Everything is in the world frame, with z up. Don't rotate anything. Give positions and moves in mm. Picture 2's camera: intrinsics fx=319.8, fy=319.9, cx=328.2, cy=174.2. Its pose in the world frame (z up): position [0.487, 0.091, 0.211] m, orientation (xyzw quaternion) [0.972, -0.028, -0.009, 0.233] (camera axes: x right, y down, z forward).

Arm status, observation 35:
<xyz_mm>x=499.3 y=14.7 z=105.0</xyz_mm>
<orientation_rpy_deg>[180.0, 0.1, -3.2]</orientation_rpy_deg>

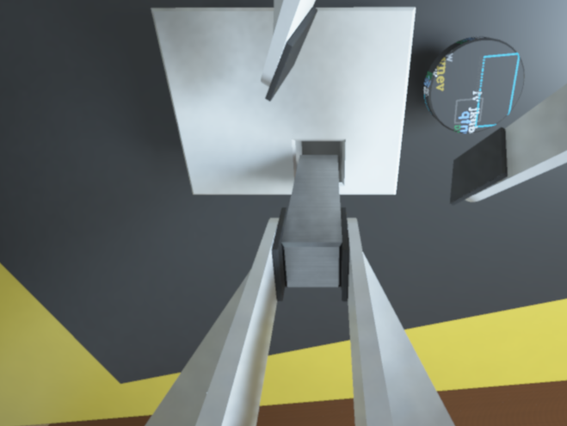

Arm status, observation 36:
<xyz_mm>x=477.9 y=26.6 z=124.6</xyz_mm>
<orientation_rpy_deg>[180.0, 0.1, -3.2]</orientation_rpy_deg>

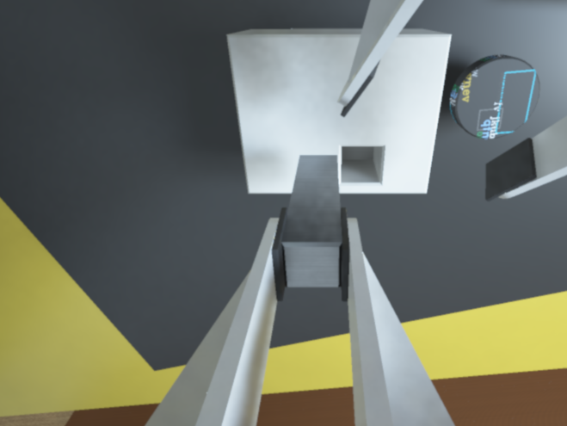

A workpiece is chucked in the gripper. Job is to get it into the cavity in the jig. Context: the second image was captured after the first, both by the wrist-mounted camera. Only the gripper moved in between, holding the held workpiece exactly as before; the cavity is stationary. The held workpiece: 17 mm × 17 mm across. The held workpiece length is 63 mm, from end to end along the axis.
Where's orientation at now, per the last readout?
[180.0, 0.1, -3.2]

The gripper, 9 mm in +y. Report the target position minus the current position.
x=0.0 y=9.0 z=0.0

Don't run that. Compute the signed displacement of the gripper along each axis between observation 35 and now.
x=-21.4 y=11.9 z=19.6
